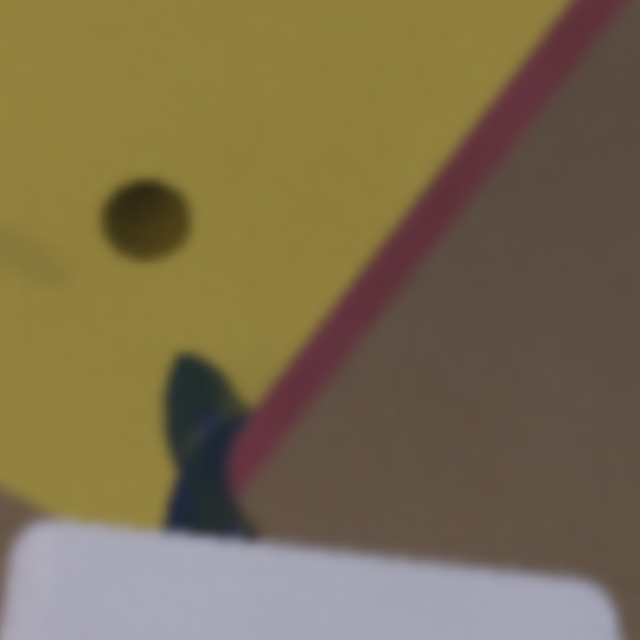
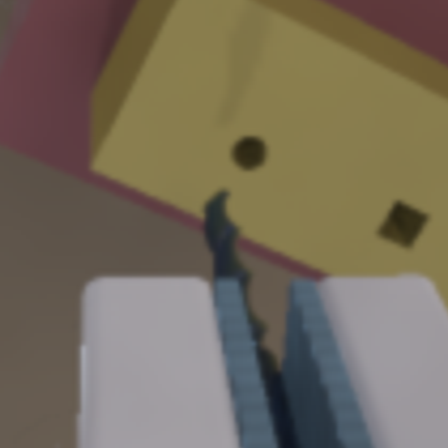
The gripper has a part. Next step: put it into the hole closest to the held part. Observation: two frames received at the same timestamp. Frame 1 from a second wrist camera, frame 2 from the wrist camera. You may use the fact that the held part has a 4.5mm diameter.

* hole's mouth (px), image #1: (146, 220)
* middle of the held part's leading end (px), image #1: (206, 382)
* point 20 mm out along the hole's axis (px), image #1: (146, 419)
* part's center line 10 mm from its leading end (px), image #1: (210, 487)
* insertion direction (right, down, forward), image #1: [-0.03, -0.51, 0.86]
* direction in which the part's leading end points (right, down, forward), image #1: [-0.03, -0.51, 0.86]
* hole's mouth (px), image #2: (249, 153)
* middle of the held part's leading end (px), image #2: (216, 202)
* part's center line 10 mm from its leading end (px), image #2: (224, 236)
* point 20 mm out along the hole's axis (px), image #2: (271, 216)
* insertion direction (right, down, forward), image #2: [0.00, -0.40, 0.91]
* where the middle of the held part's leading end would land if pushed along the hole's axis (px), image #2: (210, 179)
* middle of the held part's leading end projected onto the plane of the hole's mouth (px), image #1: (204, 312)

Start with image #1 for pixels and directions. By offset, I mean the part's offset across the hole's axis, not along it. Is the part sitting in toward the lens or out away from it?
out

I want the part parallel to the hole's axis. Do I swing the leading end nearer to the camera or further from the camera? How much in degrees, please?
0 degrees

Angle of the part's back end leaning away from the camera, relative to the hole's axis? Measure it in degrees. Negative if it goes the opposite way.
0

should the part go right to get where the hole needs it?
no

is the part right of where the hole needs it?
yes

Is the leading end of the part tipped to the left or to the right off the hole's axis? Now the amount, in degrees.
0 degrees

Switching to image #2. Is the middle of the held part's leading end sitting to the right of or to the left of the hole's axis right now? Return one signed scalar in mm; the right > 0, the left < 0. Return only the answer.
-5.8

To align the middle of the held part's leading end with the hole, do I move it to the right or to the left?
right
